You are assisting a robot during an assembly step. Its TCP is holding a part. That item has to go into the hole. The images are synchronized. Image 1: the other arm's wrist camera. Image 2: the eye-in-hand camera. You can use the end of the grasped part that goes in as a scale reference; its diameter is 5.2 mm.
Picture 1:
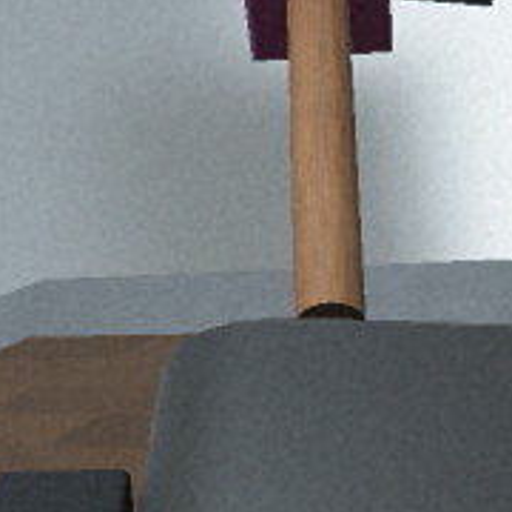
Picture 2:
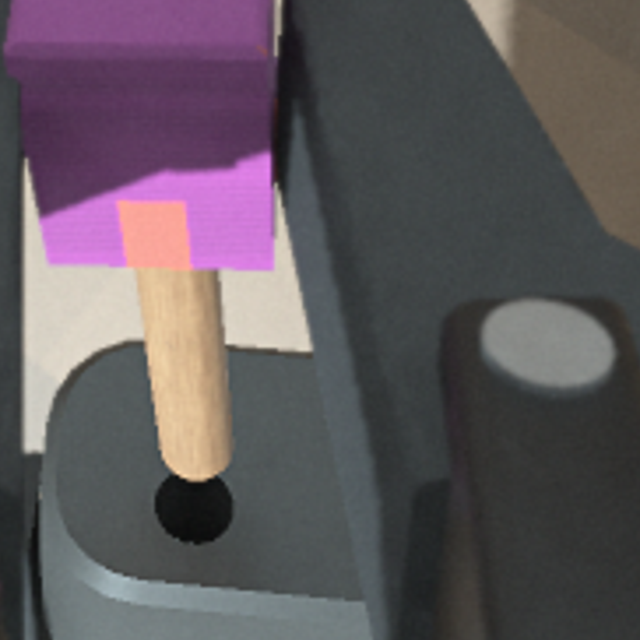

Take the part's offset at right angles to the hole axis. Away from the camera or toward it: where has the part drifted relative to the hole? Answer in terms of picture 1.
Away from it
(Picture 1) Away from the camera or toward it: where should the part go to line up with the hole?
Toward it
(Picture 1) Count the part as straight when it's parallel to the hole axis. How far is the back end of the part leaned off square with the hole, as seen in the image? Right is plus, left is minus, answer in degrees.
-6.1°
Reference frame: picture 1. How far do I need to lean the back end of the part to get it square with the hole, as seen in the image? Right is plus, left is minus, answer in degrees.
6.1°
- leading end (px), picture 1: (330, 324)
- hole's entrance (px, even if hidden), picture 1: (325, 372)
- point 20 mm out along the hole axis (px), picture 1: (346, 158)
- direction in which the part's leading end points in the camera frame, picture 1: [0.02, 0.85, -0.53]
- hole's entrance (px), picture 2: (194, 505)
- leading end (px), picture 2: (197, 445)
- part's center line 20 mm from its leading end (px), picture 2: (180, 301)
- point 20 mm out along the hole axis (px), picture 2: (211, 371)
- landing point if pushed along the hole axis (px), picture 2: (192, 480)
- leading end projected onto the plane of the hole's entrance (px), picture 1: (324, 388)
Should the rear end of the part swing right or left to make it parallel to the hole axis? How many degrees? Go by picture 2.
6.0 degrees right
